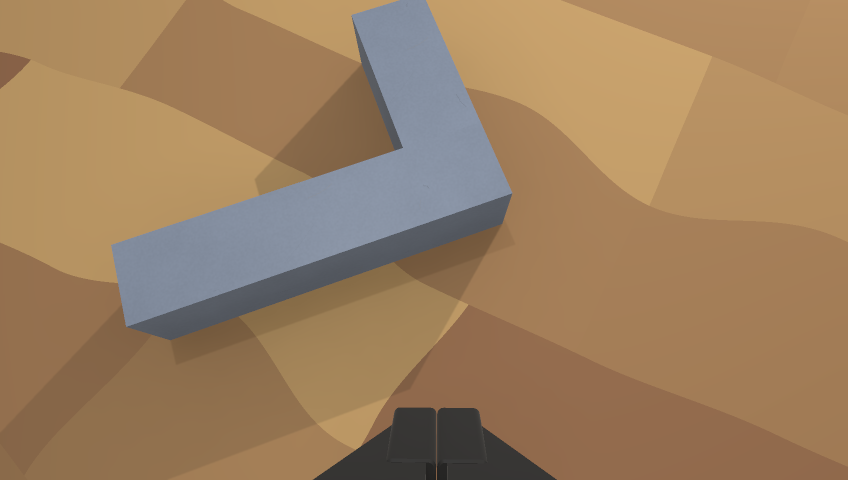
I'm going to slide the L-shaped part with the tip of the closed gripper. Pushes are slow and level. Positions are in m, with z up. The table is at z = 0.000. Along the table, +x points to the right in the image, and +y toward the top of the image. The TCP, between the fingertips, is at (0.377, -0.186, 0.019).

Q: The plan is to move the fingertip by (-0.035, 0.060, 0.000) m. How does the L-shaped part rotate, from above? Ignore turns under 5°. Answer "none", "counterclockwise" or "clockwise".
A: clockwise

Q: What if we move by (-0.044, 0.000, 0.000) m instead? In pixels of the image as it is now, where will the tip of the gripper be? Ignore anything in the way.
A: (262, 428)

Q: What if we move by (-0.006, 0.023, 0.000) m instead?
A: (412, 339)

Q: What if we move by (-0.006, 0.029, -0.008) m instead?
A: (415, 319)
